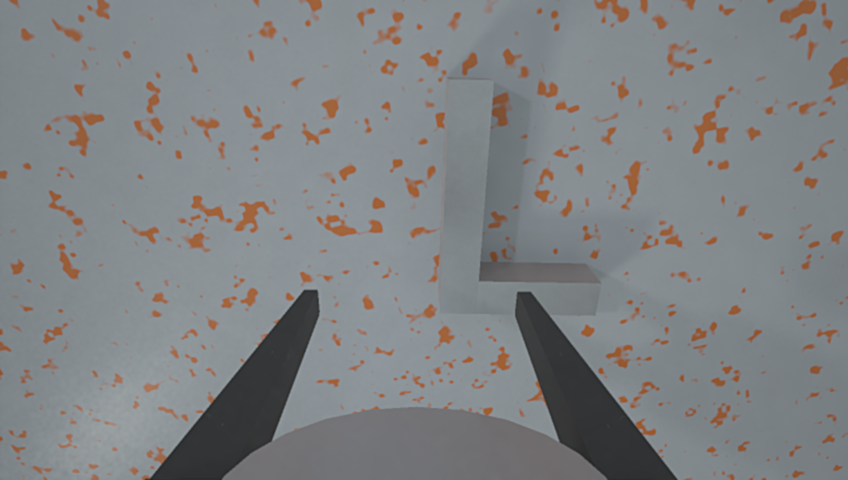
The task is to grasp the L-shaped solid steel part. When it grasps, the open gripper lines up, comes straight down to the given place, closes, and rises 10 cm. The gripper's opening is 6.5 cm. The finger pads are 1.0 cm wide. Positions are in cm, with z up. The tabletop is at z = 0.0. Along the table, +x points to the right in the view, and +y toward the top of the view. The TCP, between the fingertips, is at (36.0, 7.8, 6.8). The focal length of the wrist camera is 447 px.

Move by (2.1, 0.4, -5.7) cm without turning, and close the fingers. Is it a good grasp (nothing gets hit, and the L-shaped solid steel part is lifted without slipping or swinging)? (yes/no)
yes
